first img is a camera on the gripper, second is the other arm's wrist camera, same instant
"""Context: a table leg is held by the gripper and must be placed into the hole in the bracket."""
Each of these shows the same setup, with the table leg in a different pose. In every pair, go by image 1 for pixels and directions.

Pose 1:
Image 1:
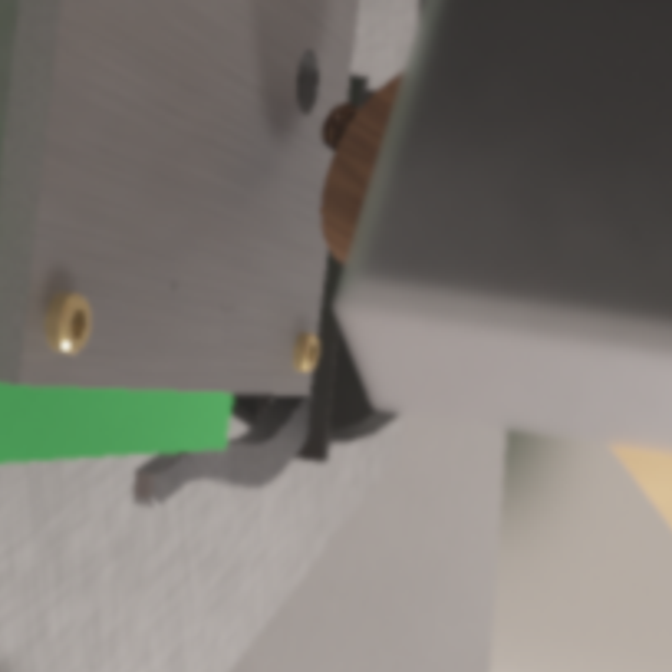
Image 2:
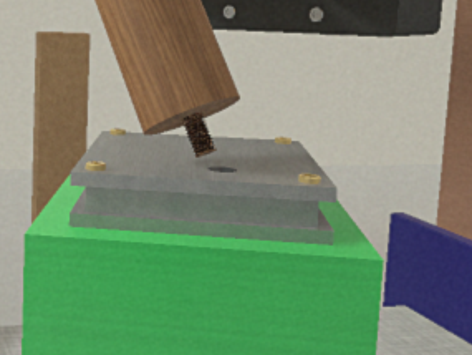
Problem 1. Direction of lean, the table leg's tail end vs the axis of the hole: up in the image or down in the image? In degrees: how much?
Down, 21°

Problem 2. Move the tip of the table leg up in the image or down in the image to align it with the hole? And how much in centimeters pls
Up, 0.4 cm

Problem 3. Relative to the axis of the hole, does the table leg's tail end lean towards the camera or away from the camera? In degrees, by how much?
Towards, 19°

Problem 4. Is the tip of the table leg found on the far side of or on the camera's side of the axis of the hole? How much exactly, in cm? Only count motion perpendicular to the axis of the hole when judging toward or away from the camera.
0.0 cm
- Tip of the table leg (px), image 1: [337, 124]
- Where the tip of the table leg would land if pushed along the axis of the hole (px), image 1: [305, 120]

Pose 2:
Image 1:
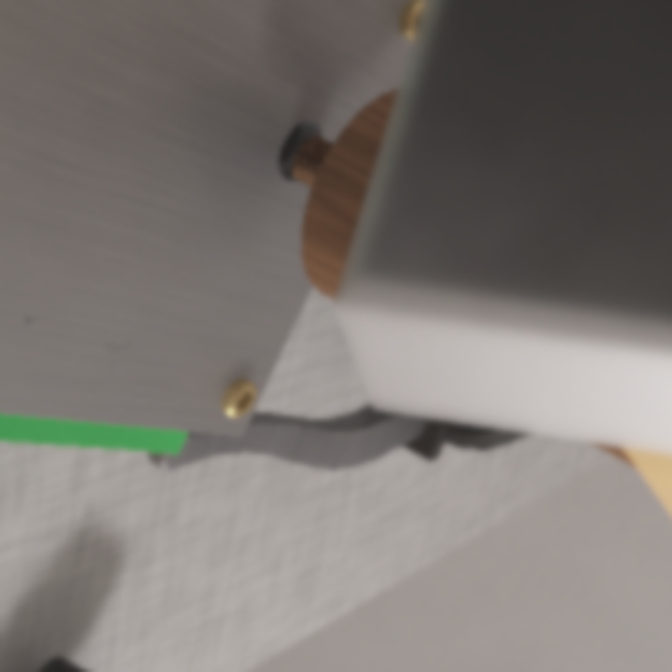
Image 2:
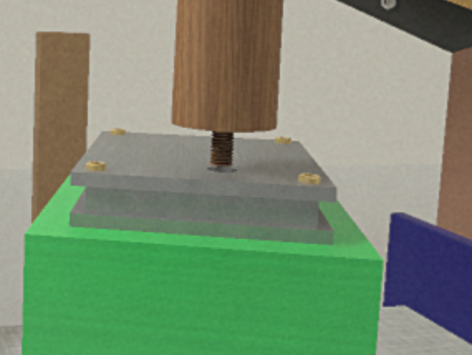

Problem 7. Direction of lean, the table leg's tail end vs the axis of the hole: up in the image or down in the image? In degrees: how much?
0°

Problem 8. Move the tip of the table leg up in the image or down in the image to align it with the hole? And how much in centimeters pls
0.0 cm

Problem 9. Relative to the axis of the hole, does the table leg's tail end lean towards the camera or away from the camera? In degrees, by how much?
0°

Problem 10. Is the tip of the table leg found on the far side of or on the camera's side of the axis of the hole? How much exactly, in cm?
0.0 cm
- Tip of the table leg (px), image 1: [309, 158]
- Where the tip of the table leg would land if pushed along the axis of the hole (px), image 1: [300, 154]

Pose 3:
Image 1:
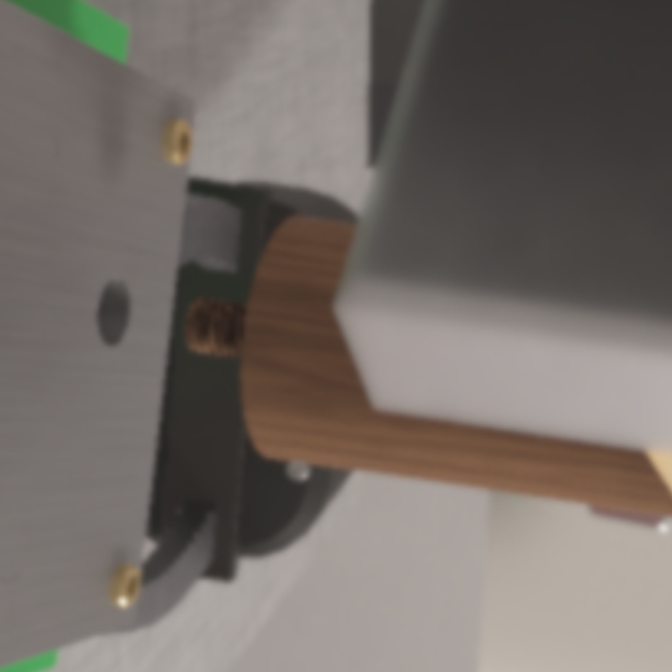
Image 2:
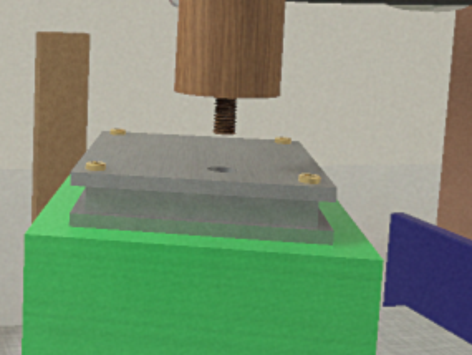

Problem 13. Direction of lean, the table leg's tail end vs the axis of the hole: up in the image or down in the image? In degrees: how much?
0°

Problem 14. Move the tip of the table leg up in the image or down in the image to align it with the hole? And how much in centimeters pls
0.0 cm

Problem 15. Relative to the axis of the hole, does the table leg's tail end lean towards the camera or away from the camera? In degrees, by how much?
0°

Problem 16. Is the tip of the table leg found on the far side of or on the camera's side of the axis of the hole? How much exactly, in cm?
0.0 cm
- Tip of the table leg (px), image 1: [196, 324]
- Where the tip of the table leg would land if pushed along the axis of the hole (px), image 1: [114, 312]

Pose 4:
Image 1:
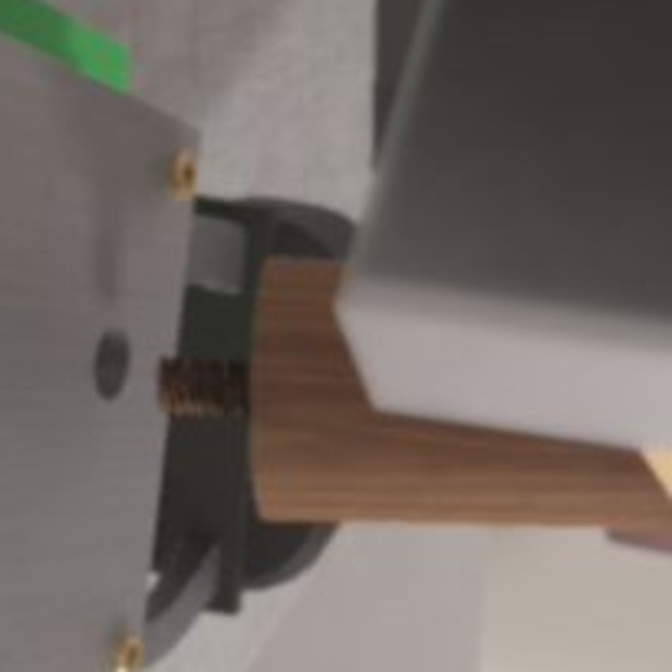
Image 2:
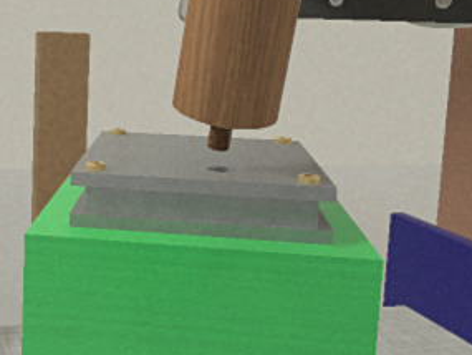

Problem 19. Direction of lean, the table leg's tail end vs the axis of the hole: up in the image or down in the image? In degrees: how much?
Up, 6°

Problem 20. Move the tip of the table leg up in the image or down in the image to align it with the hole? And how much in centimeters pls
Up, 0.1 cm

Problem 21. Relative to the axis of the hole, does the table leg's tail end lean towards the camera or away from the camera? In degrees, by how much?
Away, 13°

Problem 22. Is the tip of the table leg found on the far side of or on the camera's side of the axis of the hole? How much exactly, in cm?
Camera's side, 0.1 cm
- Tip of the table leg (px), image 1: [161, 384]
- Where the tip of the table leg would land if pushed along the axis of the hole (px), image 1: [107, 376]

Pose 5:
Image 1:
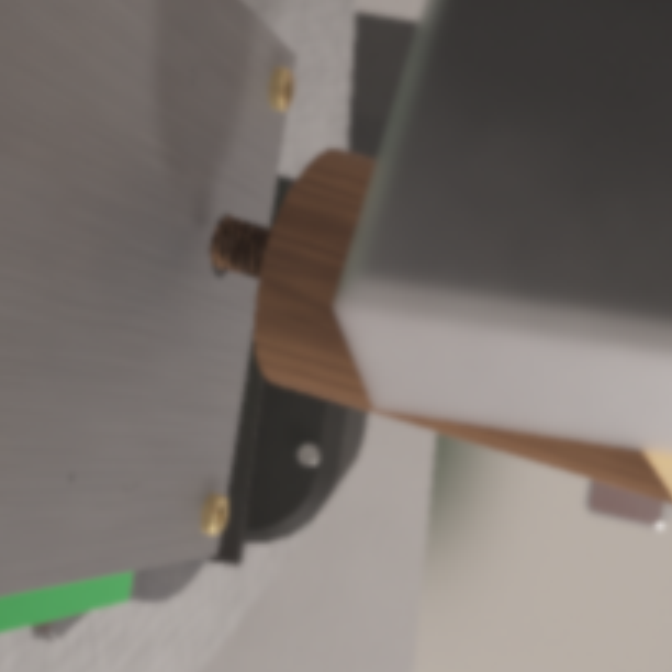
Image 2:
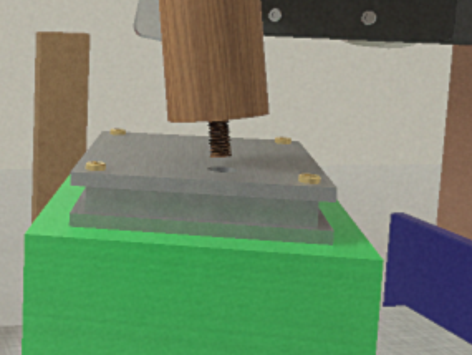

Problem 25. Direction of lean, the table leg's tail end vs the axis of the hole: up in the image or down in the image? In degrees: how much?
Down, 7°

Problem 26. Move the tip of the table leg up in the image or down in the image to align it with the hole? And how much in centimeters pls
0.0 cm

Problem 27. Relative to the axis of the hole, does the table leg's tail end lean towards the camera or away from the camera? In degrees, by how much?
Towards, 4°

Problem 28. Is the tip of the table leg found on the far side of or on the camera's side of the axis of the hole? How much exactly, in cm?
Camera's side, 0.7 cm
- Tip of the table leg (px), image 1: [222, 240]
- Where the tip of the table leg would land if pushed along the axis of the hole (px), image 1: [202, 237]

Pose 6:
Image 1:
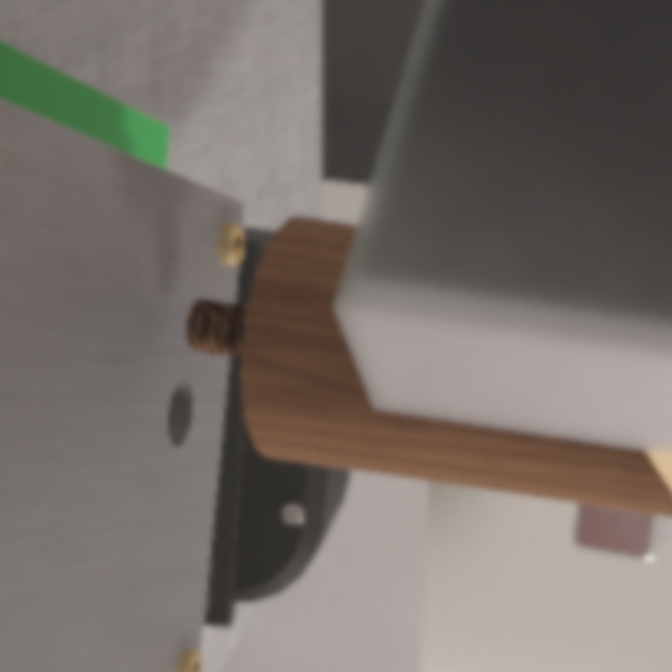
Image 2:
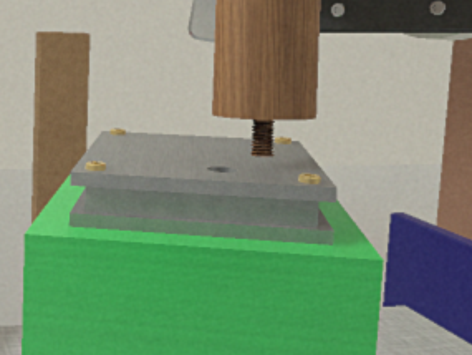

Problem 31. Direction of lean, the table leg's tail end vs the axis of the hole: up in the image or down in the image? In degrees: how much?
Down, 1°

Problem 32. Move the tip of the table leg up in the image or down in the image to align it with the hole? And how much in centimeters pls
Down, 1.0 cm

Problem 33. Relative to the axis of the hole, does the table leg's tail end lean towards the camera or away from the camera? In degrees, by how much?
Towards, 3°

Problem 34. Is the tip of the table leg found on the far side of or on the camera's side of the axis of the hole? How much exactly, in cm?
Camera's side, 0.6 cm
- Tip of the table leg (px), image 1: [196, 324]
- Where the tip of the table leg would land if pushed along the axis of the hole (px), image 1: [168, 320]
